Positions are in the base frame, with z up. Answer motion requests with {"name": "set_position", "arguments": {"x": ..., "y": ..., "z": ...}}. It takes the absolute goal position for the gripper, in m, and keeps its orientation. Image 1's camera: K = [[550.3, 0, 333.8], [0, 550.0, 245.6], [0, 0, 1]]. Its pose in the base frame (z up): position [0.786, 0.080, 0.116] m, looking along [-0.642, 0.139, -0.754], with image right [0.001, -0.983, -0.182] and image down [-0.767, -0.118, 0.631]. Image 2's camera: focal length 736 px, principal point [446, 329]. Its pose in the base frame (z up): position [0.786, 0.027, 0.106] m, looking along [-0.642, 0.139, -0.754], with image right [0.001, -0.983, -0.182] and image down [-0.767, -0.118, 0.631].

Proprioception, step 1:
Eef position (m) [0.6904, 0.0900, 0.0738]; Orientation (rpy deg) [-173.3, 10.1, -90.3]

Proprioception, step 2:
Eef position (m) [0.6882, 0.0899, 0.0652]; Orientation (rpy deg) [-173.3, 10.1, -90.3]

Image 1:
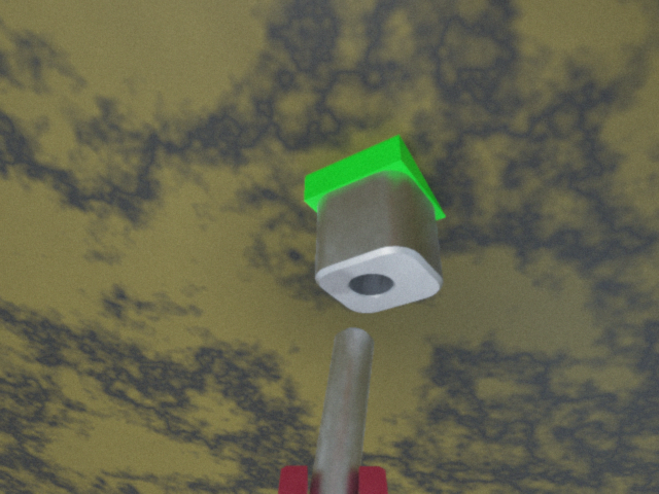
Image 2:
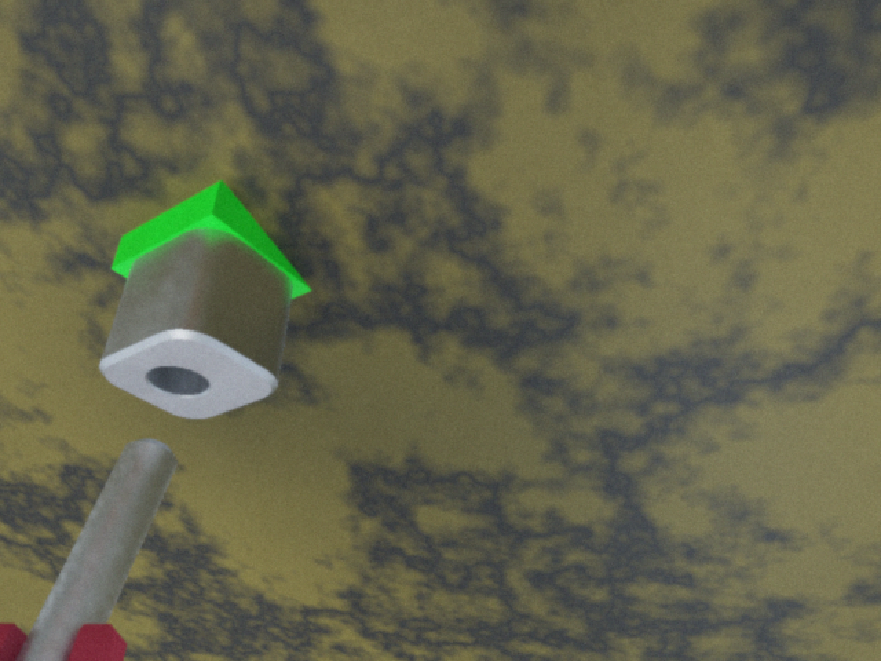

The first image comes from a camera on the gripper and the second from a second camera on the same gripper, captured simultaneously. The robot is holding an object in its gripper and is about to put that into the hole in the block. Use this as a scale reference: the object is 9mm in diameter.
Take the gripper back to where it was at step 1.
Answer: {"name": "set_position", "arguments": {"x": 0.6904, "y": 0.0900, "z": 0.0738}}
